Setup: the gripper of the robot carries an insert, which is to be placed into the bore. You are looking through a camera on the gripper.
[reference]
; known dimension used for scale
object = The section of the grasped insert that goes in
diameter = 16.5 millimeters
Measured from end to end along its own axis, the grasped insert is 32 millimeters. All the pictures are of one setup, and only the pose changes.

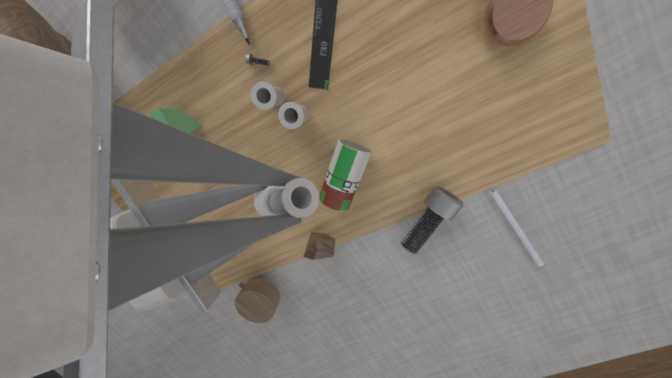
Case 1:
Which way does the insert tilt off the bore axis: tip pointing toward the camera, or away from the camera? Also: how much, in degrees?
Away, 1°
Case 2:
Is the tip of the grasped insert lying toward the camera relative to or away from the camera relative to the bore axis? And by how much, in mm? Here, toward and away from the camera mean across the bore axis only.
Toward, 2.5 mm
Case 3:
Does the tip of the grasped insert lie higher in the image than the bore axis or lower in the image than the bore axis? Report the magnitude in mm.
Higher, 0.3 mm

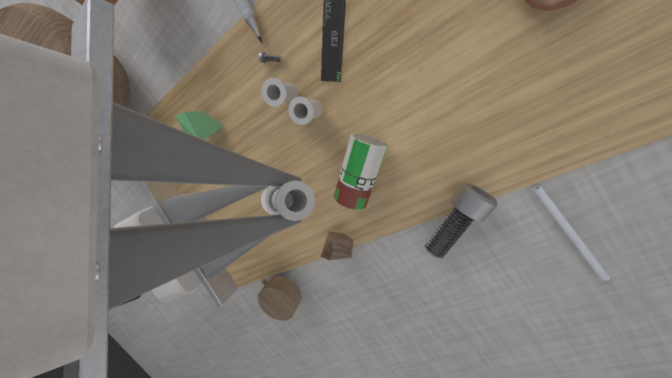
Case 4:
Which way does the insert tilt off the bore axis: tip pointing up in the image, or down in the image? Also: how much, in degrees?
0°
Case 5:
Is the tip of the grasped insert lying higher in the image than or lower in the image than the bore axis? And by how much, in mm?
0.0 mm
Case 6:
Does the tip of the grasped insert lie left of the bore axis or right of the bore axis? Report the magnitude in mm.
Right, 0.1 mm

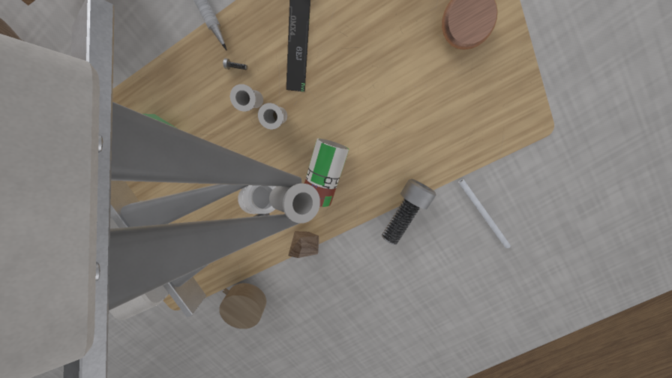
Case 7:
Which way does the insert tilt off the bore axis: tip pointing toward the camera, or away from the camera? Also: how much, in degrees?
Away, 5°
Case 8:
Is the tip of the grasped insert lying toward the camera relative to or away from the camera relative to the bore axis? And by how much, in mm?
Away, 2.5 mm
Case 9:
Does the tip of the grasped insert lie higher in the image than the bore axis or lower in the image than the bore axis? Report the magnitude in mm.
Lower, 2.3 mm

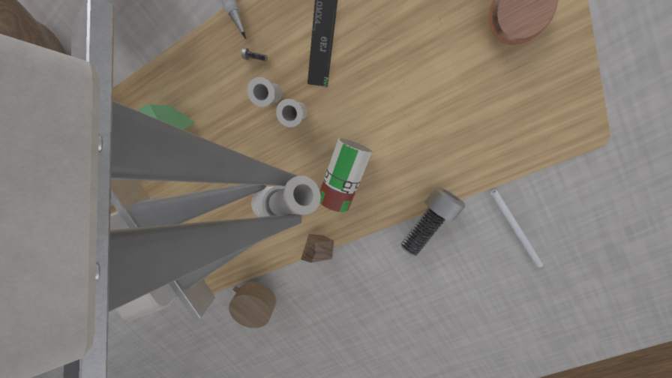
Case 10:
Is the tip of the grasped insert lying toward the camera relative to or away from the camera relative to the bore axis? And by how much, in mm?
Away, 0.2 mm
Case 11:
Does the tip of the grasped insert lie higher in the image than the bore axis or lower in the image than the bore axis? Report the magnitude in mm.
Higher, 0.1 mm

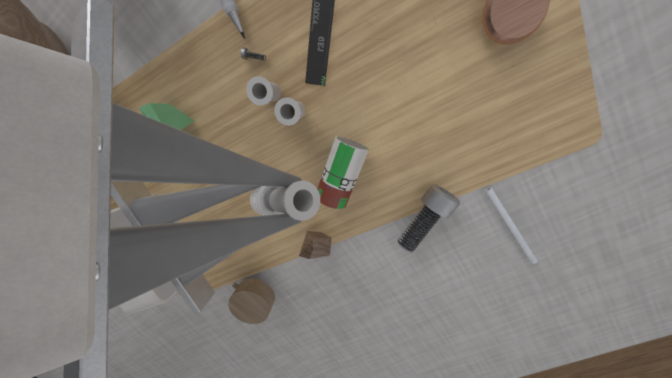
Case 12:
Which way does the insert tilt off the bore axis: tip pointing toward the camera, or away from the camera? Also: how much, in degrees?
0°
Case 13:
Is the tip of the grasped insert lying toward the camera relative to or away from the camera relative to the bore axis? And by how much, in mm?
0.0 mm
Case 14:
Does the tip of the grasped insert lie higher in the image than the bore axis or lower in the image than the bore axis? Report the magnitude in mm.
0.0 mm

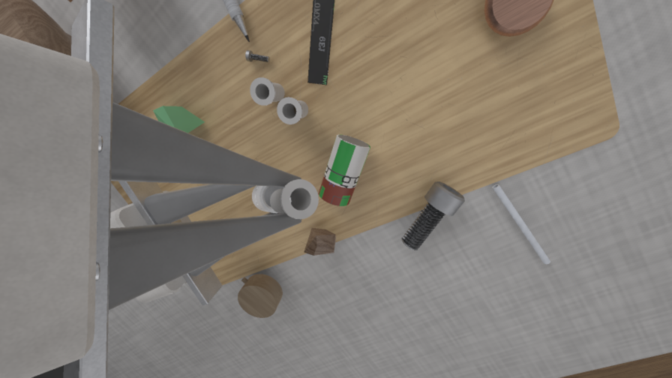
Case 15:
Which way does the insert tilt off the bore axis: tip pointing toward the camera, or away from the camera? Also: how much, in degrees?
0°
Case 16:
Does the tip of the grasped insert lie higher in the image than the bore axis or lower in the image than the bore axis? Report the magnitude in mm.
Lower, 3.3 mm

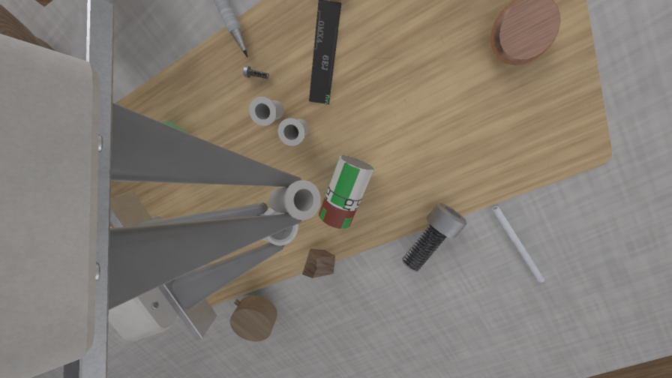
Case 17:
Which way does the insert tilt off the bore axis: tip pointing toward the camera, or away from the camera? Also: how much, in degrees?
Toward, 1°
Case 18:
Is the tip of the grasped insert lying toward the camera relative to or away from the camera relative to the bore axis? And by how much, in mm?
Toward, 4.3 mm
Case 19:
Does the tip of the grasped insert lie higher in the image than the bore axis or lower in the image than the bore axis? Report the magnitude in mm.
Higher, 17.5 mm

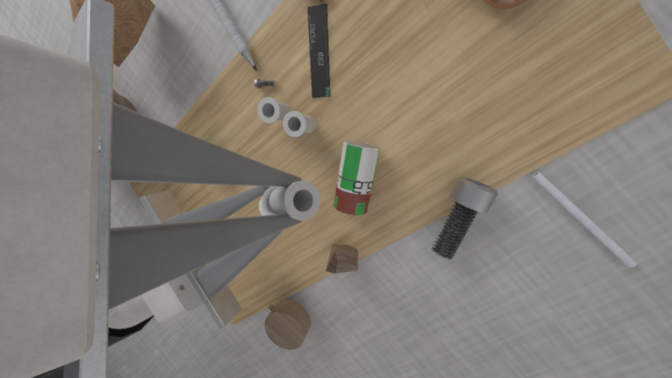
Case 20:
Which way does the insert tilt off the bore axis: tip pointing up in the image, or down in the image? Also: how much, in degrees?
Up, 9°
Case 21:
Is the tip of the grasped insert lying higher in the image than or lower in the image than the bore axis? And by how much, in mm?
Higher, 0.3 mm
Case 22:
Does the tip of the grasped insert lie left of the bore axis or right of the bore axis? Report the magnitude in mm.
0.0 mm
